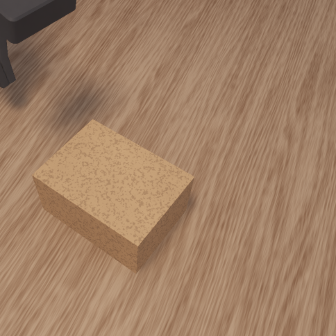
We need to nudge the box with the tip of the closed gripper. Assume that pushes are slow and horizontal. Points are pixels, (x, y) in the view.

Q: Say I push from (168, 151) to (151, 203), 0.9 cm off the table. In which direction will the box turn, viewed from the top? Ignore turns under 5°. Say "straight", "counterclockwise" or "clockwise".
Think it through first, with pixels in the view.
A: In the view, it goes mostly down.
The center of mass is at (113, 194). Projected to the push's height, it's at (114, 205).
The push's line passes right of the center of mass.
Pushing down, right of the center of mass, turns it clockwise.
Answer: clockwise
